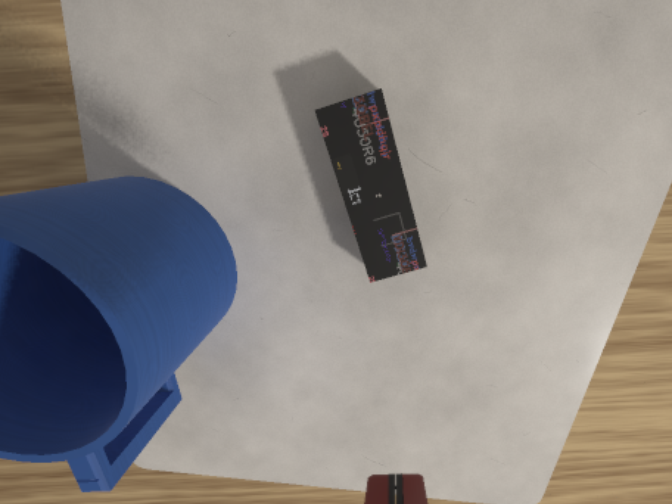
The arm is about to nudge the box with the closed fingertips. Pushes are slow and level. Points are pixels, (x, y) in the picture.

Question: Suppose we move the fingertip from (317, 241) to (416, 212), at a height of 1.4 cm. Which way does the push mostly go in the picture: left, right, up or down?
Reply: right

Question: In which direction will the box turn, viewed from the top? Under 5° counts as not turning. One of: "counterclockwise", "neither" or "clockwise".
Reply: counterclockwise
